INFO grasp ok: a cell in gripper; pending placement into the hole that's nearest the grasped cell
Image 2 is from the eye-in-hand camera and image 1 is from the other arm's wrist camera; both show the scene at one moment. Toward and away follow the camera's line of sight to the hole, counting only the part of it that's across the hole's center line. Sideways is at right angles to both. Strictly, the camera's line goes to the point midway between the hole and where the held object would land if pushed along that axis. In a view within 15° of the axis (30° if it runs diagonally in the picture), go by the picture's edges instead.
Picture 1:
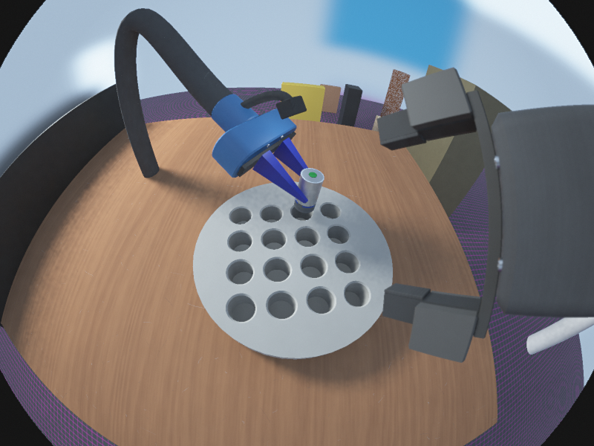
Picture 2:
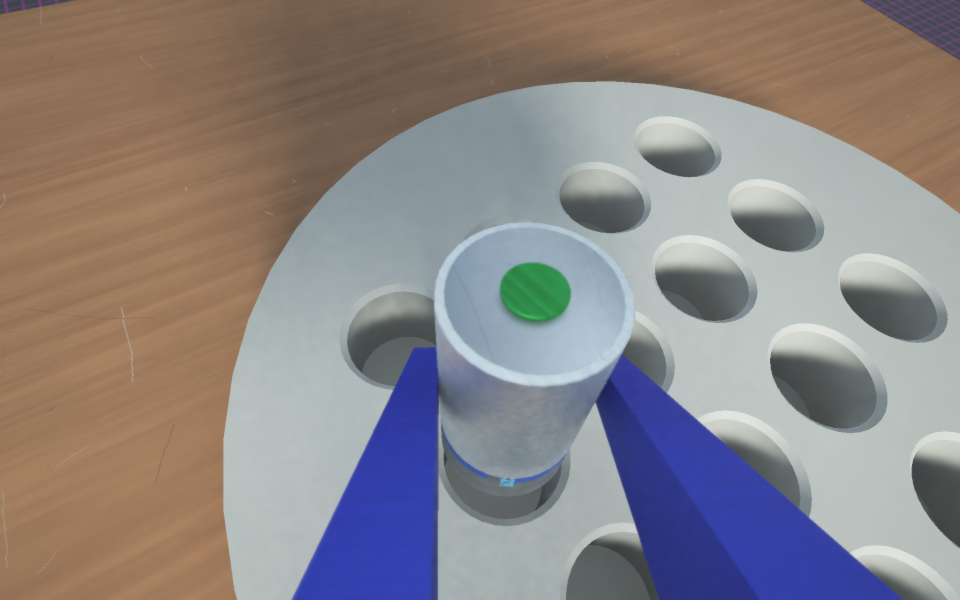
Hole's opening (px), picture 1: [302, 211]
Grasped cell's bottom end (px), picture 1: [304, 205]
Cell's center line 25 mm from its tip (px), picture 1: [307, 193]
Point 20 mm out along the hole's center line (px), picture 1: [303, 202]
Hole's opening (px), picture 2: [503, 452]
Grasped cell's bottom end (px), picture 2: [504, 431]
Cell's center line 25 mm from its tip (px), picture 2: [513, 389]
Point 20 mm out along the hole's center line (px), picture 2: [512, 431]
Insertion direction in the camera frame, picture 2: [-0.07, 0.52, 0.85]
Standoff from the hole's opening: 14 mm
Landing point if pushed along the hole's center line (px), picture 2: [498, 446]
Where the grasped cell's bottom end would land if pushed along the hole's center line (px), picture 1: [303, 211]

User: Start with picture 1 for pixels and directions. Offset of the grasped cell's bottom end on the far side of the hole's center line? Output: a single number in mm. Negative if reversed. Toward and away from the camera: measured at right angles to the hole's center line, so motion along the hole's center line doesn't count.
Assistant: 1

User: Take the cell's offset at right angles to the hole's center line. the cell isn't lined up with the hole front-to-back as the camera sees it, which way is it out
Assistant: back, away from the camera

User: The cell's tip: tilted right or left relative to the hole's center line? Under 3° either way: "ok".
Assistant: Left

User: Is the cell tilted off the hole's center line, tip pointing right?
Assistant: No

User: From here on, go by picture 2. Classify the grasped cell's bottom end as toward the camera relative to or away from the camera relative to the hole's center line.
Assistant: Away

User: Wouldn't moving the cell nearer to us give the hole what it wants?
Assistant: Yes
